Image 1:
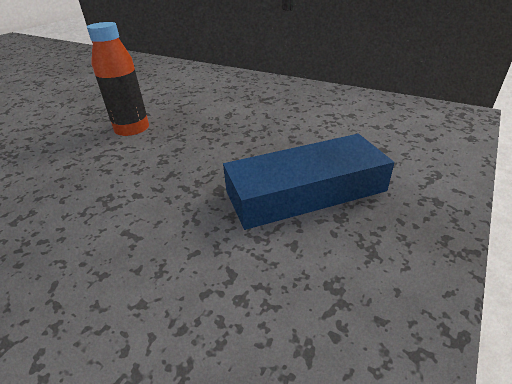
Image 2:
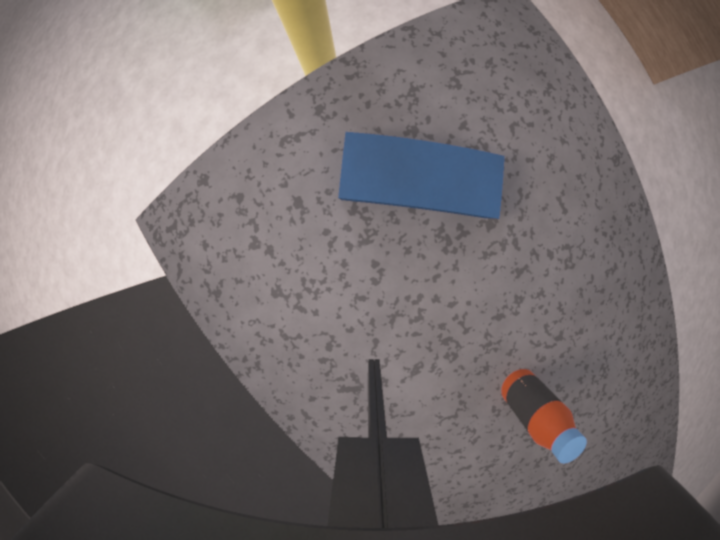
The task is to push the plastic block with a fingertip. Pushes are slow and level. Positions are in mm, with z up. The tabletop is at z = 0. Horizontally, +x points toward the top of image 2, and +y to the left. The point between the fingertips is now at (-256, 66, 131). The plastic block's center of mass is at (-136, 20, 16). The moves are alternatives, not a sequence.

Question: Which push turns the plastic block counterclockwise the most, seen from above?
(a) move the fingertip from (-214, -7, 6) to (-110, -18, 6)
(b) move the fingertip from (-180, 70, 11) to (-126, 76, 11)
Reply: (a)

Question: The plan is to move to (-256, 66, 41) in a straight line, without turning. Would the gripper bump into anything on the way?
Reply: No

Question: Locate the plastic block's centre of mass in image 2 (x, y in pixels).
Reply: (422, 176)

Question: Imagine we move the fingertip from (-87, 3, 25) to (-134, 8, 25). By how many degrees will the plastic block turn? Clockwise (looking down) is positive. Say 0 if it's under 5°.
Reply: 17

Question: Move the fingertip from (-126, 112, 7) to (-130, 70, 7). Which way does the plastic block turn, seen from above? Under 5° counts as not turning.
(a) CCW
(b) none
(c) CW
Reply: b

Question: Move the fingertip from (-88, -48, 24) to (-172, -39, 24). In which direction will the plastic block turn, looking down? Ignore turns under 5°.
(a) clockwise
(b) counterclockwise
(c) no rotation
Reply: a
